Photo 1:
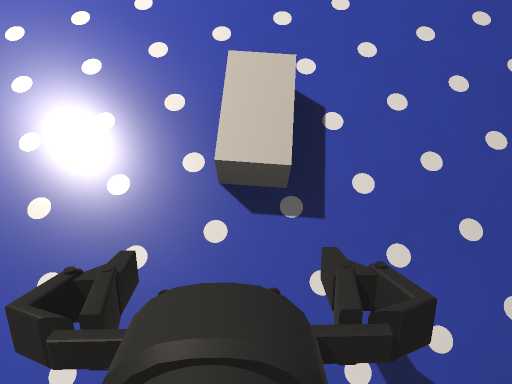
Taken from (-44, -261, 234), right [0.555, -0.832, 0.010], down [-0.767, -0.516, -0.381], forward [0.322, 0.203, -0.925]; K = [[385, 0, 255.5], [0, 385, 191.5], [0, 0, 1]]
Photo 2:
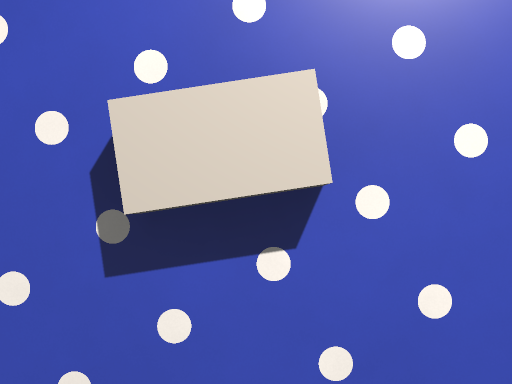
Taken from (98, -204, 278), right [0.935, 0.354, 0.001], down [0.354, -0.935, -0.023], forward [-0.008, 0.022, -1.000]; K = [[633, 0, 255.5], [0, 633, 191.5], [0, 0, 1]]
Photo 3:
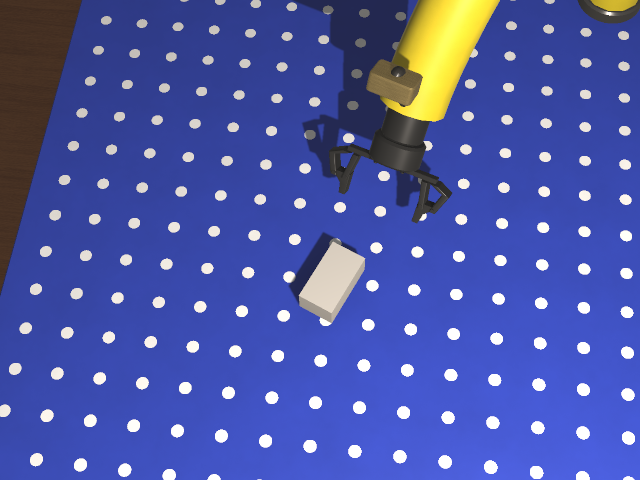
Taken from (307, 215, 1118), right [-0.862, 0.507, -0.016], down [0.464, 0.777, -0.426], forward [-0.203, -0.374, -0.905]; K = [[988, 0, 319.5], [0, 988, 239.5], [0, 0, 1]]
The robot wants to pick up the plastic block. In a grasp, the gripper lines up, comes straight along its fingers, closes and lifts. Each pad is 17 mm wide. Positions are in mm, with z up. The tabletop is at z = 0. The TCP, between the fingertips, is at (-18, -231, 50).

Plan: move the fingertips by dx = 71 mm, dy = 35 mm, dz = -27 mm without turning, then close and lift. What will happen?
It's held firmly, and lifts cleanly.

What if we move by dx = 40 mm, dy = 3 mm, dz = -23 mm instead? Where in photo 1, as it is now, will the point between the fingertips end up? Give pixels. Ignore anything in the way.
(268, 212)

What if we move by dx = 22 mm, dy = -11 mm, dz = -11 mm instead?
(271, 245)

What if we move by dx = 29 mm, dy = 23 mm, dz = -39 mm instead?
(229, 217)

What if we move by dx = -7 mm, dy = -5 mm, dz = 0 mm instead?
(229, 281)

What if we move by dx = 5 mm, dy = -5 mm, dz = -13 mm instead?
(245, 267)

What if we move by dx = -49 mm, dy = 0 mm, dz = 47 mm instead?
(135, 360)

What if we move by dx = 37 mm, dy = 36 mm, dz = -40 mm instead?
(219, 197)

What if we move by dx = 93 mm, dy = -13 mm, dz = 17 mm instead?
(353, 121)
